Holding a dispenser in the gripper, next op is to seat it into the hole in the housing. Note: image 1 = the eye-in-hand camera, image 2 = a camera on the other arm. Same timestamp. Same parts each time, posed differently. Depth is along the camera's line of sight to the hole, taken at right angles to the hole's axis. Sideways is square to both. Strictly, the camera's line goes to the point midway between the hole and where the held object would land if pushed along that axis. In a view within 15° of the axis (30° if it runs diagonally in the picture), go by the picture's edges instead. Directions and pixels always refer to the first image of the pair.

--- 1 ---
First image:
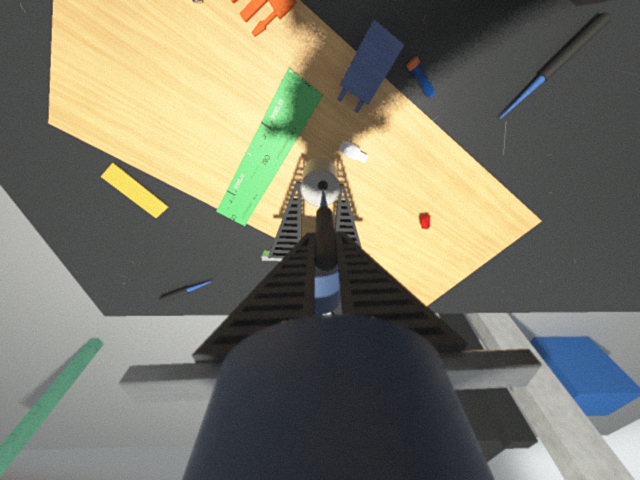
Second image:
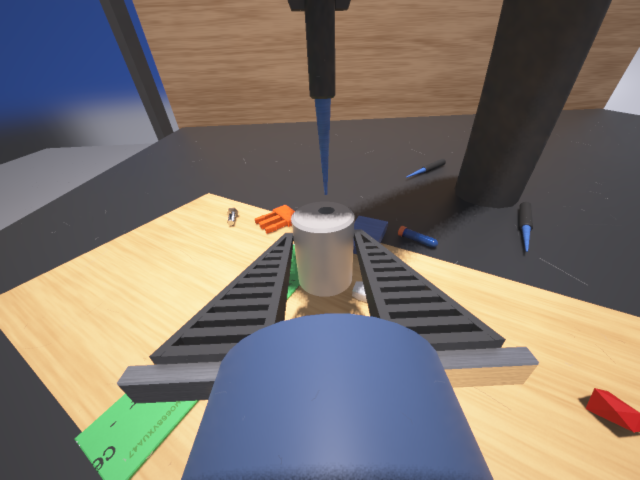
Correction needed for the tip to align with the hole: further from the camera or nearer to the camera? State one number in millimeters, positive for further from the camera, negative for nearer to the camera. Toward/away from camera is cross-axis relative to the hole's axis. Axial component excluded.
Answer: 0.0
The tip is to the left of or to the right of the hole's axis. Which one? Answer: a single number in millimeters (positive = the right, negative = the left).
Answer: 0.0
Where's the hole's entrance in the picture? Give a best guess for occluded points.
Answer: (322, 185)

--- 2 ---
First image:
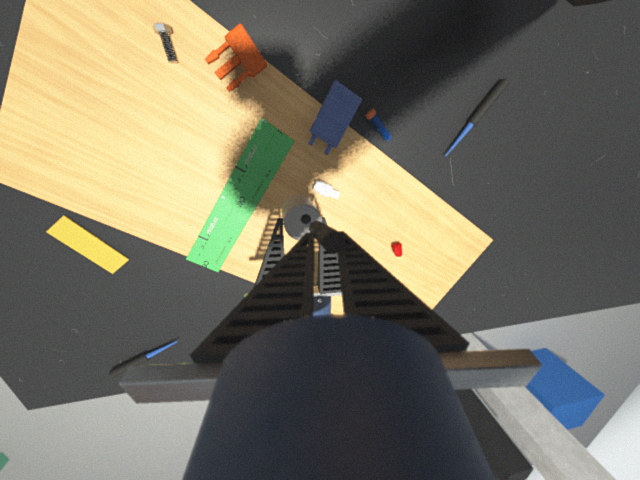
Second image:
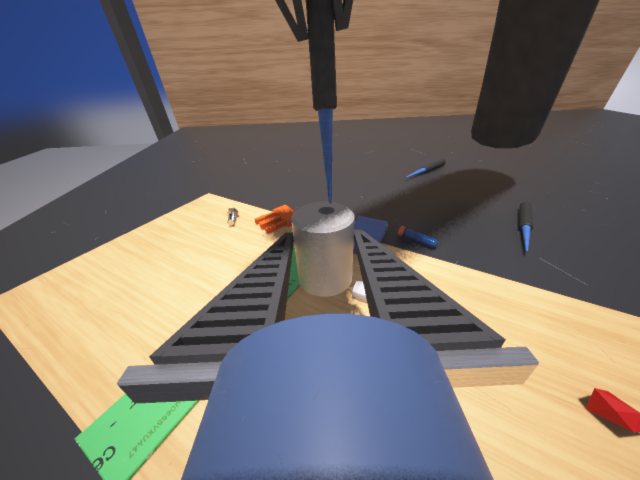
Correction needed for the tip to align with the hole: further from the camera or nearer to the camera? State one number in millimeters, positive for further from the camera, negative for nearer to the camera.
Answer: -2.5
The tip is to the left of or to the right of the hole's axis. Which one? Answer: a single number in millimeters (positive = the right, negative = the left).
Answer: 1.4
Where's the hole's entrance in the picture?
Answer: (305, 219)

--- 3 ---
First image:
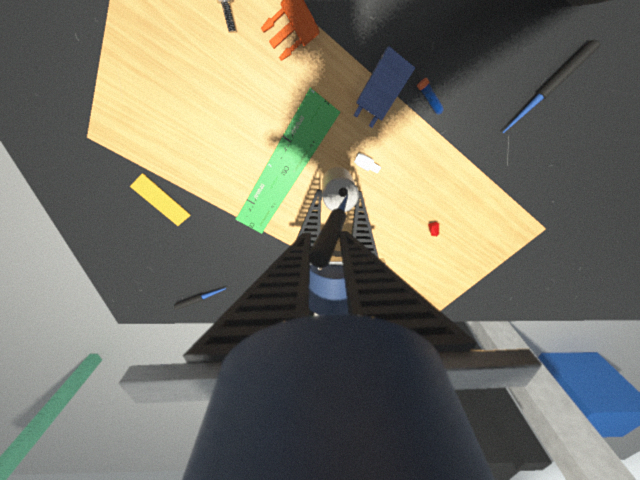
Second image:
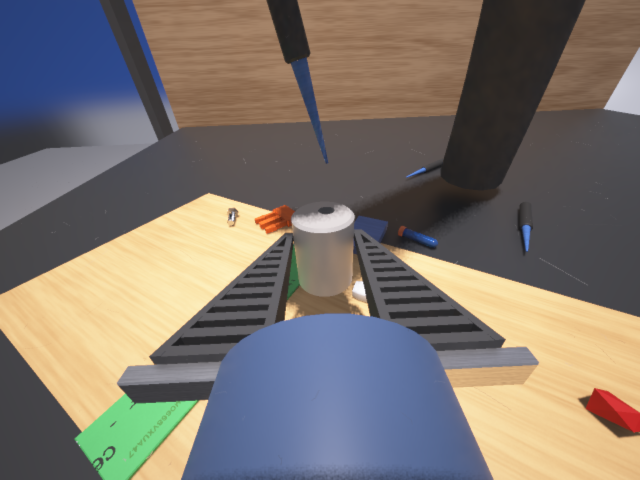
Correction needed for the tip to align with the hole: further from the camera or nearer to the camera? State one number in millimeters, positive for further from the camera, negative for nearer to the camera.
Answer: 5.1
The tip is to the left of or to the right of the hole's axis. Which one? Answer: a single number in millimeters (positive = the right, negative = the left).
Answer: 3.4
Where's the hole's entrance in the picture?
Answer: (343, 192)

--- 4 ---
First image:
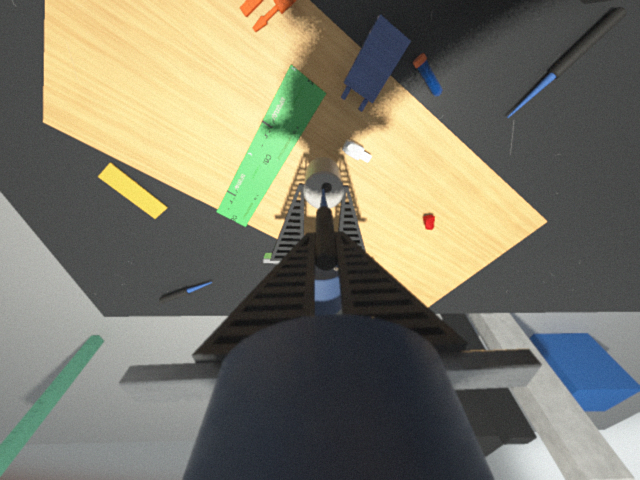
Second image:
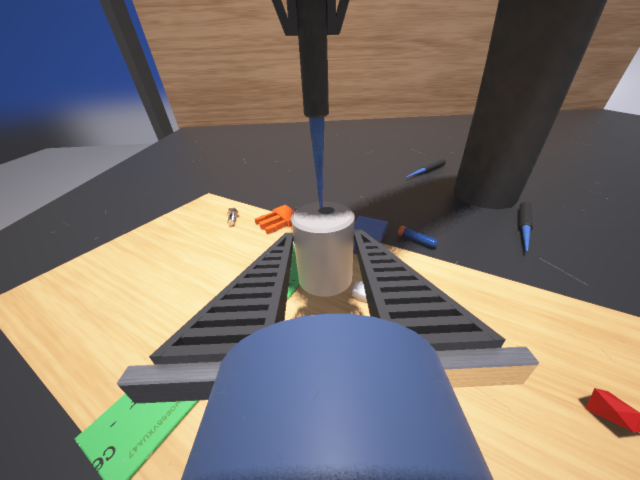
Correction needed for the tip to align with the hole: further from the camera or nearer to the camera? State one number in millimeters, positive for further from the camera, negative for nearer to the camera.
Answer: -0.5
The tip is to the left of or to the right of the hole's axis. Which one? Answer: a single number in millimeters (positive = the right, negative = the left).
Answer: -3.1
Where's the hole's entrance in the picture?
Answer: (326, 187)

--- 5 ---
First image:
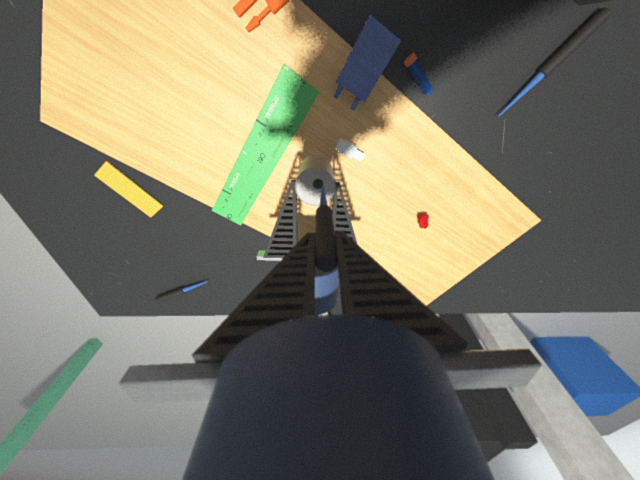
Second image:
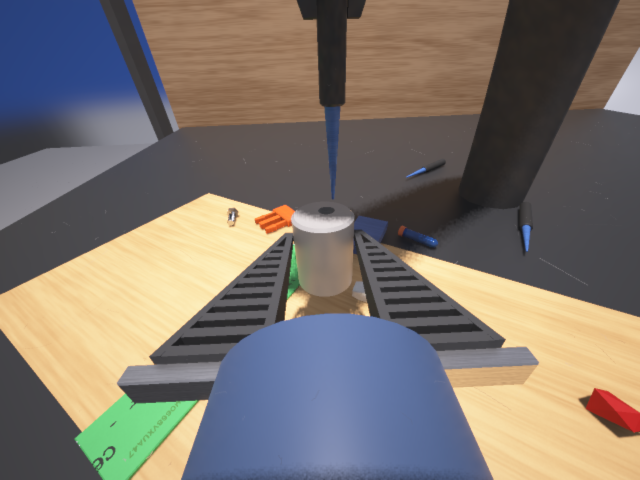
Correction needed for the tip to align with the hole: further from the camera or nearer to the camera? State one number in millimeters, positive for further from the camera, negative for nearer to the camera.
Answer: 0.1
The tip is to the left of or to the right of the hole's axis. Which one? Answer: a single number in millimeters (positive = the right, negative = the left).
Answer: 4.0
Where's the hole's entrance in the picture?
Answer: (318, 183)

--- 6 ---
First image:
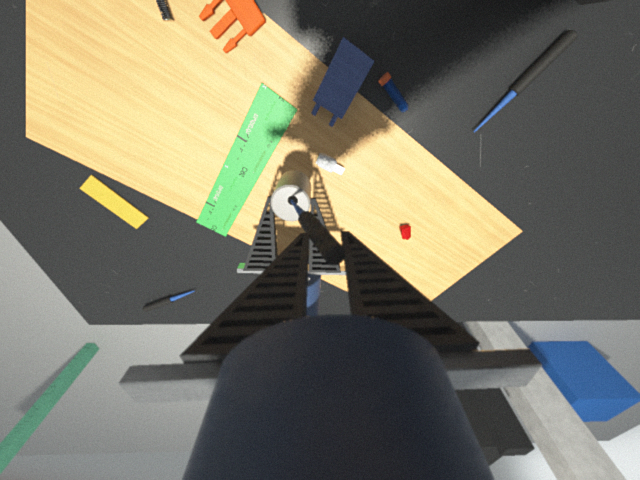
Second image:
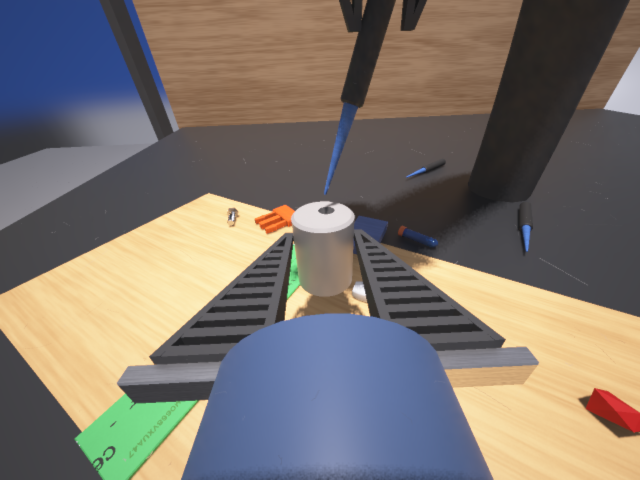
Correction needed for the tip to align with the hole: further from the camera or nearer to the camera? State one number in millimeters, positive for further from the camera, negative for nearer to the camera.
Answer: 3.3
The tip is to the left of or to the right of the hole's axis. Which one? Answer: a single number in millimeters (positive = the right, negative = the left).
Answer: -1.3
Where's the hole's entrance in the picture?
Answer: (292, 200)
